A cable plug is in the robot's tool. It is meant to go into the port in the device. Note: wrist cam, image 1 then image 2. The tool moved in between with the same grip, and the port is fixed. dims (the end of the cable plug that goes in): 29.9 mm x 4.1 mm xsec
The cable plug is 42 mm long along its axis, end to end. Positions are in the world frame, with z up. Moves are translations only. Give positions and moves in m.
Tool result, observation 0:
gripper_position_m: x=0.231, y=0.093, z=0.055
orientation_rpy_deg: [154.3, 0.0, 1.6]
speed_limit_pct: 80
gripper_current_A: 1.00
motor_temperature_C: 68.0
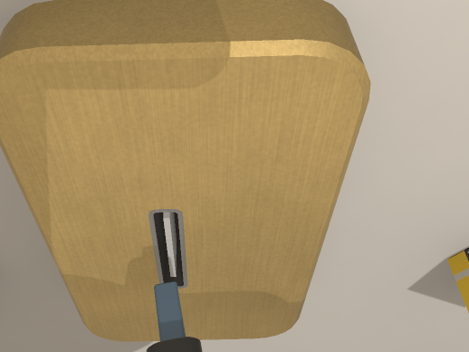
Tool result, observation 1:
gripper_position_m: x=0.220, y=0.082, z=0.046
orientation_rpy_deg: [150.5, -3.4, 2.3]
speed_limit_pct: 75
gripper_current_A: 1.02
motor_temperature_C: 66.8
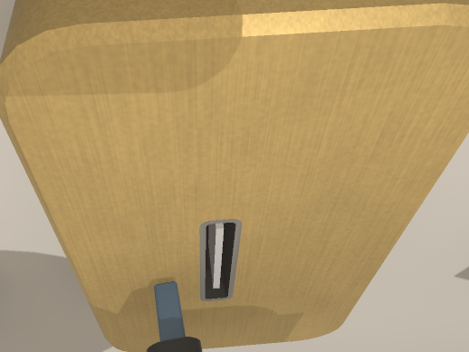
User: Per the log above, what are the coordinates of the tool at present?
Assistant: x=0.220, y=0.082, z=0.046
